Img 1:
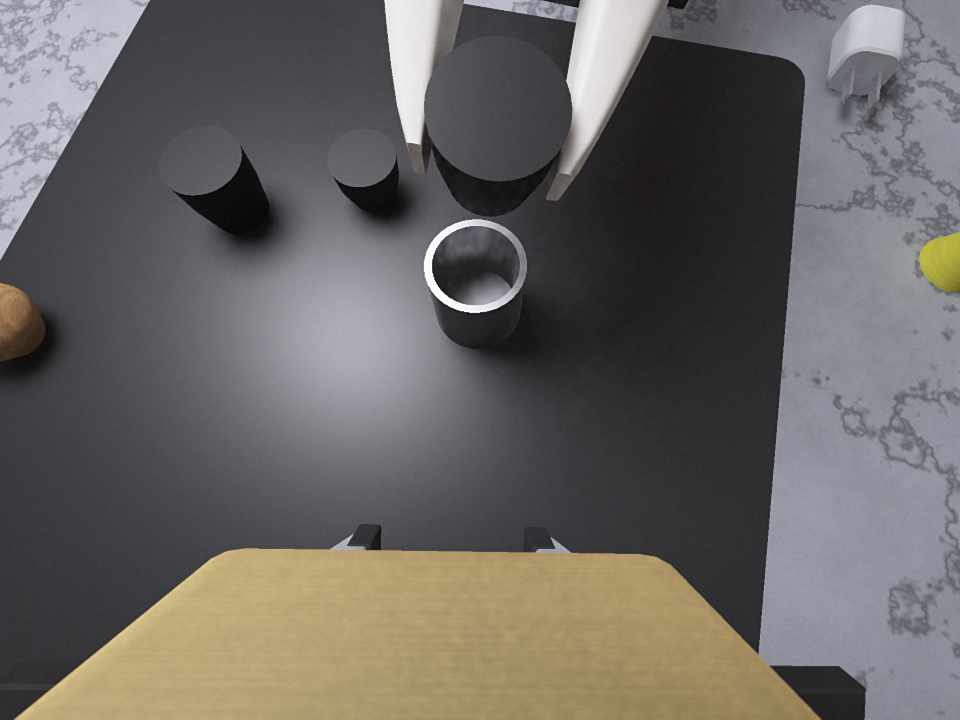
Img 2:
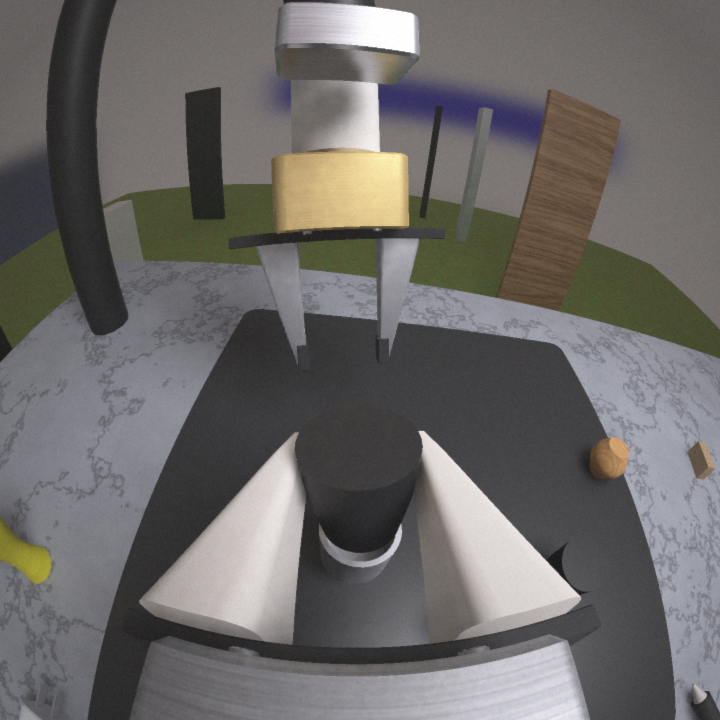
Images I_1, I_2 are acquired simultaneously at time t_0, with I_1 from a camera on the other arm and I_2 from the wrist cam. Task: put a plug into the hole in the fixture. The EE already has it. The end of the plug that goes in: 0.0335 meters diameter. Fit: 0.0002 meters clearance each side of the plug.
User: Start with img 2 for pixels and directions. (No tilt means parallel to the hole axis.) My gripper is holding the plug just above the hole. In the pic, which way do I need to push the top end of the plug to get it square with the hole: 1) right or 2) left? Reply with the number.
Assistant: 1

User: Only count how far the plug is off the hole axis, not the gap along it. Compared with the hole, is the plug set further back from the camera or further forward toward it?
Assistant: Further forward

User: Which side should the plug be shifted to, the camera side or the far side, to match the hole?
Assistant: The far side, 12.0 mm.

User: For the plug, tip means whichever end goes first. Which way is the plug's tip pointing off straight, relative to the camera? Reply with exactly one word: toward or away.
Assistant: toward

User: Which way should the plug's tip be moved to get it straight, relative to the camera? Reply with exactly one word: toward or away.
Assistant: away
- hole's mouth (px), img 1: [475, 264]
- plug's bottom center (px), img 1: [489, 173]
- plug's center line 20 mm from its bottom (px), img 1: [493, 143]
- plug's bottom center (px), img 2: [360, 520]
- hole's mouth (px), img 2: [360, 528]
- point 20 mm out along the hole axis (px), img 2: [364, 512]
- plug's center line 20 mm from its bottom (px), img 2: [359, 484]
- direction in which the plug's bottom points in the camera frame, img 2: [0.01, 0.89, 0.46]
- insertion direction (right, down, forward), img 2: [-0.08, 0.76, 0.65]
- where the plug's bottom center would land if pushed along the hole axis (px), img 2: [353, 550]
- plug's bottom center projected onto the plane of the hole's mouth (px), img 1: [489, 239]
